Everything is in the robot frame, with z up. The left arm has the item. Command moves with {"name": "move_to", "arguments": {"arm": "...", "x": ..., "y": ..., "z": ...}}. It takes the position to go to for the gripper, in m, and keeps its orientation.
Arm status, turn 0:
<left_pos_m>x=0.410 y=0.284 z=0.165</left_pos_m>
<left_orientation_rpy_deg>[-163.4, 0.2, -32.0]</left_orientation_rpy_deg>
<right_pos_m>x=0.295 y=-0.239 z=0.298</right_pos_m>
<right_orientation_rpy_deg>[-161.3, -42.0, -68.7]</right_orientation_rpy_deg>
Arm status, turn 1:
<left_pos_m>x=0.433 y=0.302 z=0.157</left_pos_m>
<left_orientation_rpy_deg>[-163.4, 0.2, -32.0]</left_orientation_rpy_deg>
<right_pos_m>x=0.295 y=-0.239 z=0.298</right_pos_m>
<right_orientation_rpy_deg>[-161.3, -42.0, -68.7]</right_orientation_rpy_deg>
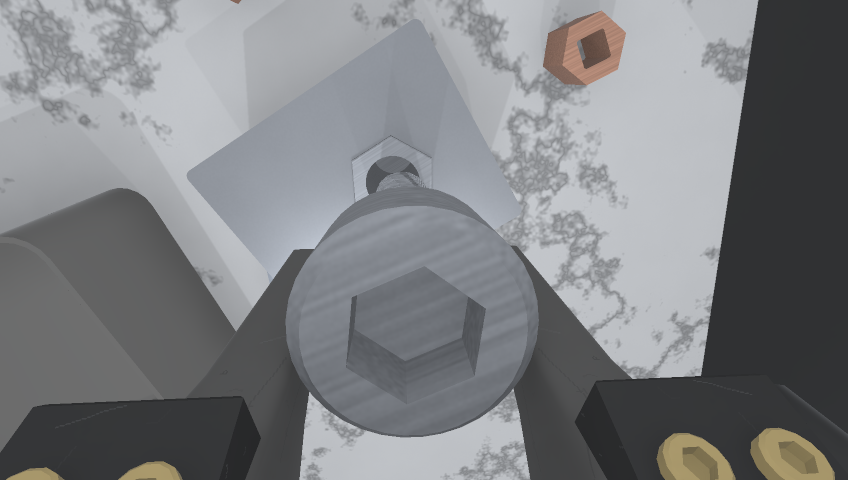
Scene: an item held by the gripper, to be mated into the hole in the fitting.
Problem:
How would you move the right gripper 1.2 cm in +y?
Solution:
{"name": "move_to", "arguments": {"arm": "right", "x": 0.295, "y": -0.227, "z": 0.298}}

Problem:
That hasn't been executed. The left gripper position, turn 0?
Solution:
x=0.410 y=0.284 z=0.165
